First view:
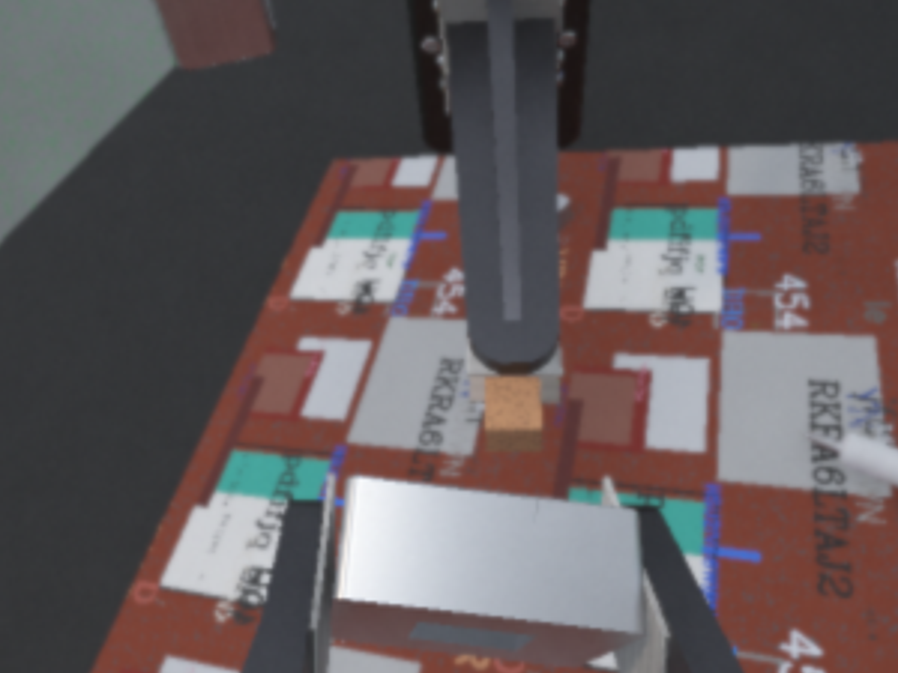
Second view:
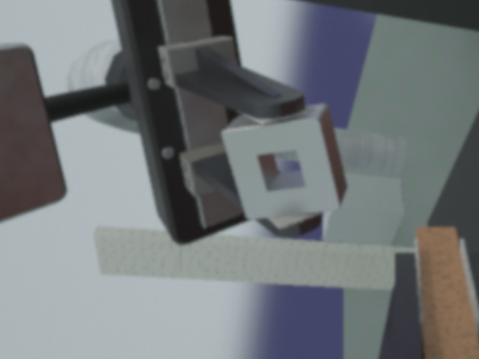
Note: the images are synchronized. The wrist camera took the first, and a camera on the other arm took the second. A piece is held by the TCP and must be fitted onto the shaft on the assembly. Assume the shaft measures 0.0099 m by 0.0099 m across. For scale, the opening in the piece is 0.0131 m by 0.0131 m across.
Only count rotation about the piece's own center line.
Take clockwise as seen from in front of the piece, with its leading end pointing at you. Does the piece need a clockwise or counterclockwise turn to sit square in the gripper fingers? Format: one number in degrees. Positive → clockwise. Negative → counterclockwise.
+3.8
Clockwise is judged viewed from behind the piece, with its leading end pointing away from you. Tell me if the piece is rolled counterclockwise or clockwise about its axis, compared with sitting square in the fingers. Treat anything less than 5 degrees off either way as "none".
none
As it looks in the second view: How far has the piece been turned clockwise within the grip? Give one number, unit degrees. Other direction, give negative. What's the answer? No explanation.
-3.8
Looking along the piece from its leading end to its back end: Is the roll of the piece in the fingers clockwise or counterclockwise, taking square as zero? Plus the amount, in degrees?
Counterclockwise, 3.8 degrees
